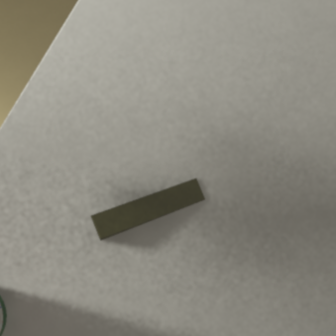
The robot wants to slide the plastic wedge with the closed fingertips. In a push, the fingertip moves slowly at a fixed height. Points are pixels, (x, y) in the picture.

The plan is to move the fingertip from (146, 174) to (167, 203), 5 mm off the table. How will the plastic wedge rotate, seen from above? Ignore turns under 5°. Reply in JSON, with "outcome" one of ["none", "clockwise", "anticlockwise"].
{"outcome": "clockwise"}
